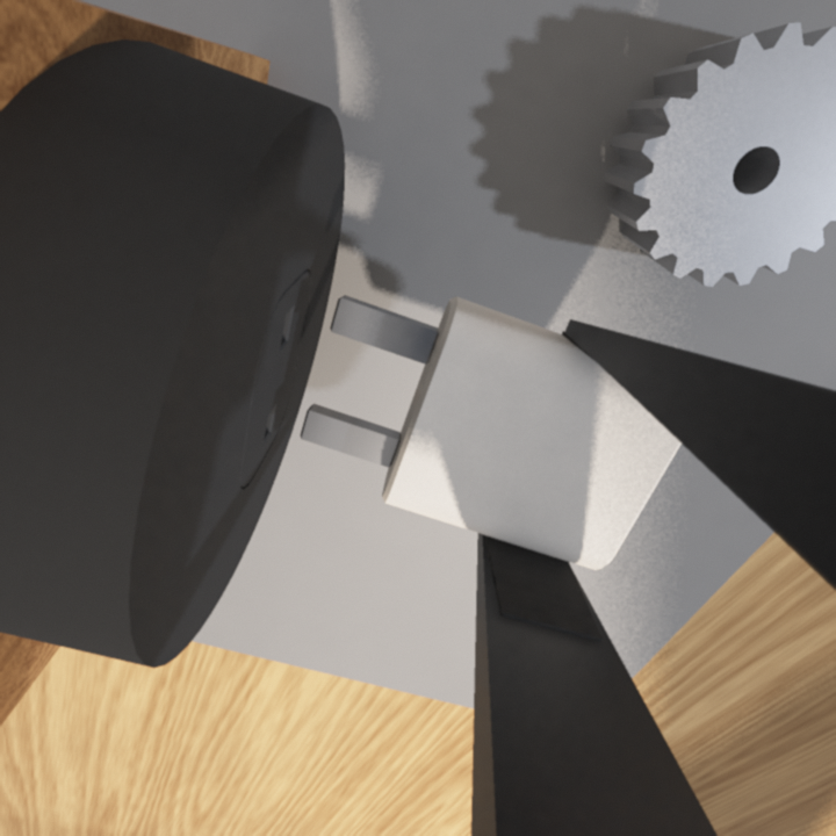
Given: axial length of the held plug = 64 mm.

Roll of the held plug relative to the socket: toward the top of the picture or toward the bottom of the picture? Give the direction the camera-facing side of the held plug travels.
up
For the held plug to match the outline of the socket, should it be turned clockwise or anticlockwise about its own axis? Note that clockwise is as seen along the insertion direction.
anticlockwise
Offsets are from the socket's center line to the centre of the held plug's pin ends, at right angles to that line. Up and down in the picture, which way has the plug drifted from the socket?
Up
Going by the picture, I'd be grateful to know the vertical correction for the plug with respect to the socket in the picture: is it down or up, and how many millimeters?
Down, 4.3 mm
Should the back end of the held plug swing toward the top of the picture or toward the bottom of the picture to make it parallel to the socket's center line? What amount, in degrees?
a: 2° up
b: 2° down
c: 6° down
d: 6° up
a
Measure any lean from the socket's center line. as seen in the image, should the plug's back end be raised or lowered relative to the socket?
it should be raised.
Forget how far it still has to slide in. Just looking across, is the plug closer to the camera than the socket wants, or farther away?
closer
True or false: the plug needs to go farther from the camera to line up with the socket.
True
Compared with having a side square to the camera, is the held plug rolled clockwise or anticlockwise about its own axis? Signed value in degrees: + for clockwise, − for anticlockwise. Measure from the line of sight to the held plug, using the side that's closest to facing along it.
-19
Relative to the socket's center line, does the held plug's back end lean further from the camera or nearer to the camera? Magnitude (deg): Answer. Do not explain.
nearer, 1°
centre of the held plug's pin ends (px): x=319, y=368
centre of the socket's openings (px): x=277, y=379
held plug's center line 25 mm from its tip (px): x=445, y=411
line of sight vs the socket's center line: 80°
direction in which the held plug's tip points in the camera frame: [-0.94, -0.32, -0.08]
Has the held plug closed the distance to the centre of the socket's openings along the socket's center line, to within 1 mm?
no
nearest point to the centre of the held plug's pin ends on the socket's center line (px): x=315, y=391
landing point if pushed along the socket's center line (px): x=279, y=356
